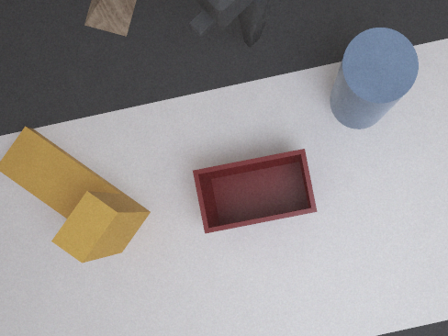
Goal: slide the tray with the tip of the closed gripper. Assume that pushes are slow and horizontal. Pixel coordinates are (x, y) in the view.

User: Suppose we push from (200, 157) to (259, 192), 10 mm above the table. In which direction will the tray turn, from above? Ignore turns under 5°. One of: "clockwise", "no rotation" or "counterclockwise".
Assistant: counterclockwise
